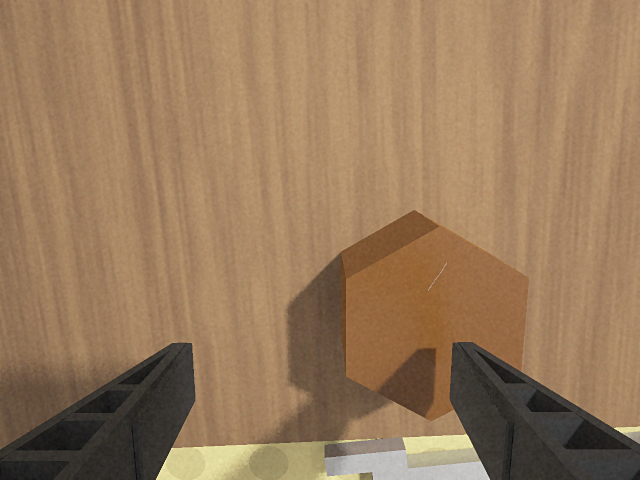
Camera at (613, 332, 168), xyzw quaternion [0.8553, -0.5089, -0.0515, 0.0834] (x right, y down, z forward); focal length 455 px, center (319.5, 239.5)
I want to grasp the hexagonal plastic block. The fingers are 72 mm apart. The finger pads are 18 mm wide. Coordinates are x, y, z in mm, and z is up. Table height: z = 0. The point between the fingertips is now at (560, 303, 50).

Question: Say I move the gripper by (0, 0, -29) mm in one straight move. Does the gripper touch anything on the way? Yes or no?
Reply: Yes

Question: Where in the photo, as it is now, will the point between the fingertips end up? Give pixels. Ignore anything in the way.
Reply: (322, 331)

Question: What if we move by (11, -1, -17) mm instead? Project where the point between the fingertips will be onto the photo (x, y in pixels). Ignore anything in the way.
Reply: (340, 319)
